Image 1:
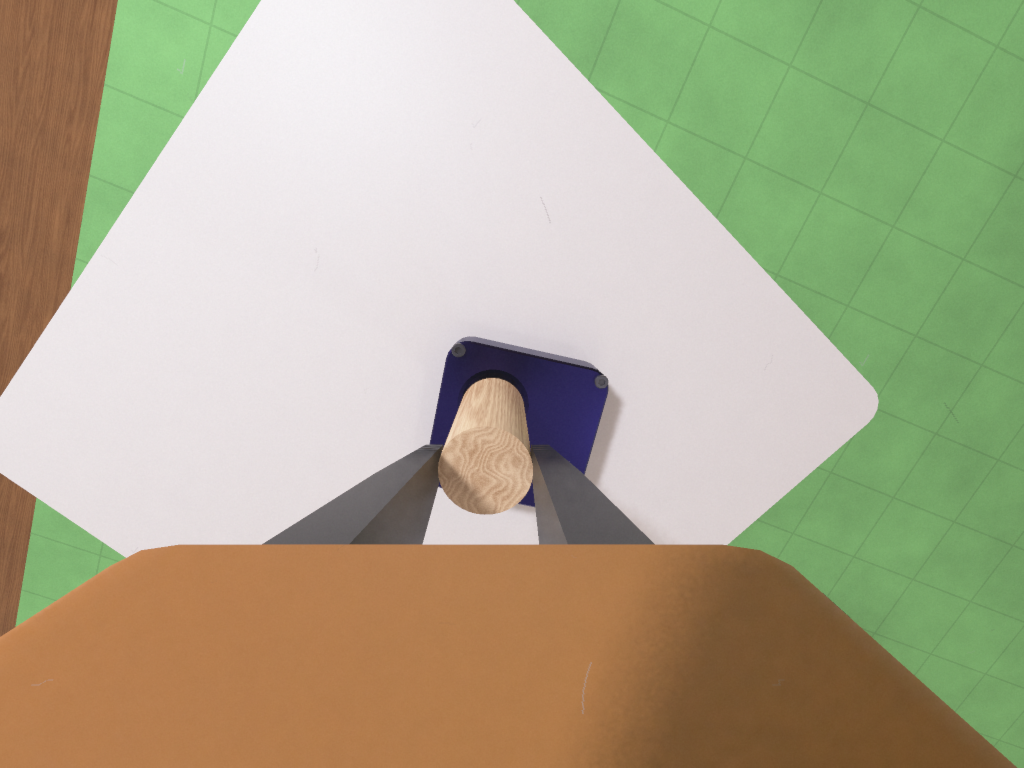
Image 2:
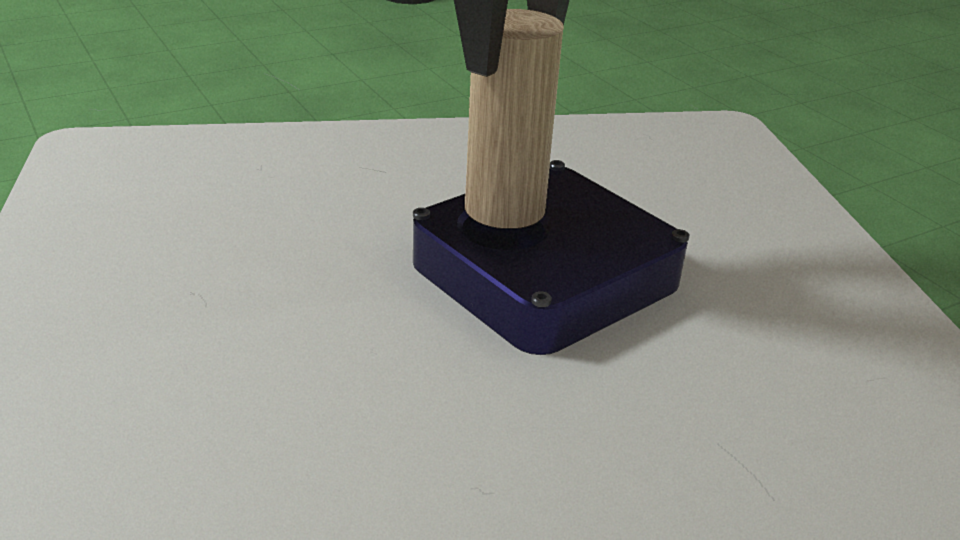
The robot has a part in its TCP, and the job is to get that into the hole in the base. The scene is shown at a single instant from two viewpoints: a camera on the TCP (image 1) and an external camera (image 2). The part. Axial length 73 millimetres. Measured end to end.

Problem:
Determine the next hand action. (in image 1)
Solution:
It's lined up and straight, so push it straight in.
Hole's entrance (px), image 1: [493, 404]
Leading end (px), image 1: [492, 408]
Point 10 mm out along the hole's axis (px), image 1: [492, 410]
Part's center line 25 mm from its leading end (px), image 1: [490, 425]
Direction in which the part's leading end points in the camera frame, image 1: [0.00, -0.23, 0.97]
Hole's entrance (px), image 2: [503, 224]
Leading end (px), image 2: [505, 207]
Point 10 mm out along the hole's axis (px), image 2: [505, 202]
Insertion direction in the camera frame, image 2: [-0.05, 0.83, 0.56]
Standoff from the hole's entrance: 7.8 mm
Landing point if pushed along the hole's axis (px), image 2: [503, 224]
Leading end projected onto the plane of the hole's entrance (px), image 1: [493, 404]
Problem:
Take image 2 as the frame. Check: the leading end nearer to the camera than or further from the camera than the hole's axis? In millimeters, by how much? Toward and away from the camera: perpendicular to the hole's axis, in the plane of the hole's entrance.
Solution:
0.0 mm
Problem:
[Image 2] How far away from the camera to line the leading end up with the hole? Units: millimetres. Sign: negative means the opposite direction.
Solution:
0.0
